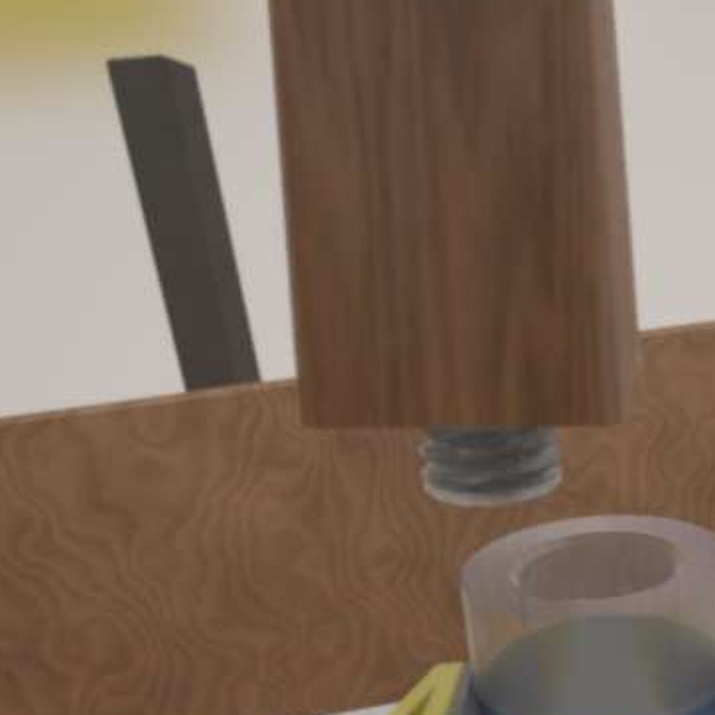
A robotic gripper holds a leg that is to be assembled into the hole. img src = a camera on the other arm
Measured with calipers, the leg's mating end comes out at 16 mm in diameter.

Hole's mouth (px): [596, 563]
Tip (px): [492, 484]
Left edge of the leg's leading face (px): [428, 488]
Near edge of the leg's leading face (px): [492, 505]
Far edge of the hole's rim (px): [590, 535]
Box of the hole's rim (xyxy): [517, 534, 675, 596]
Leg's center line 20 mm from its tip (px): [479, 304]
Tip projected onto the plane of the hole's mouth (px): [497, 525]
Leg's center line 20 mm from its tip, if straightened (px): [470, 305]
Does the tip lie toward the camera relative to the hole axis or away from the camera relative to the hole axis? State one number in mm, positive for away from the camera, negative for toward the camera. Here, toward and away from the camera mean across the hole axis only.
14.5
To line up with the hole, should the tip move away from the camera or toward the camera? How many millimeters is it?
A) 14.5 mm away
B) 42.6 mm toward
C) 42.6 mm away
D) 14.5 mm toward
D
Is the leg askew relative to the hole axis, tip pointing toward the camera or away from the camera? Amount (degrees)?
Toward, 1°
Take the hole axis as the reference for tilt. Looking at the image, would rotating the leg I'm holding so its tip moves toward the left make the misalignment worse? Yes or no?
Yes
